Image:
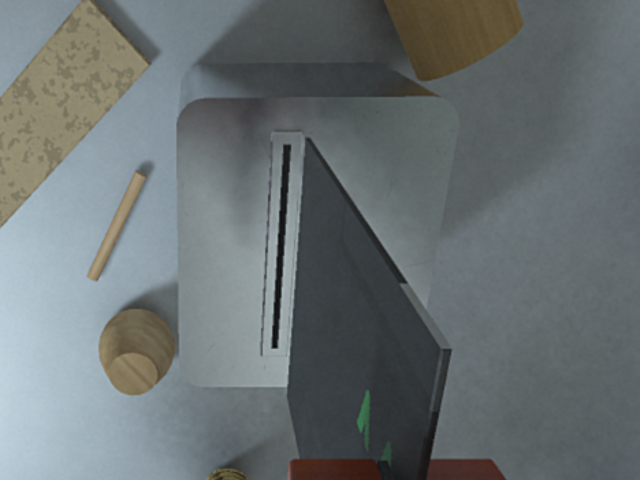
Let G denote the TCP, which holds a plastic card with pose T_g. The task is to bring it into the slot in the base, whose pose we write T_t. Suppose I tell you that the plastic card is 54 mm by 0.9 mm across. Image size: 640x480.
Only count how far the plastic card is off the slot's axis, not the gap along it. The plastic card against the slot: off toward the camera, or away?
toward the camera

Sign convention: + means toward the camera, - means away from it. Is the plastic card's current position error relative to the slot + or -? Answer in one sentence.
The error is +.
